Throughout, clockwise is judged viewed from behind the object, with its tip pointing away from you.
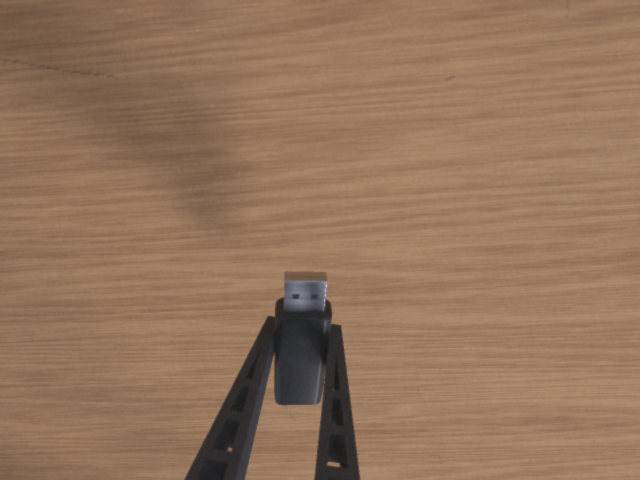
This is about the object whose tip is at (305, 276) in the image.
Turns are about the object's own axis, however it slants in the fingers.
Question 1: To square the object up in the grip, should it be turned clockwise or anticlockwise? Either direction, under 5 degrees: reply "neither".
anticlockwise
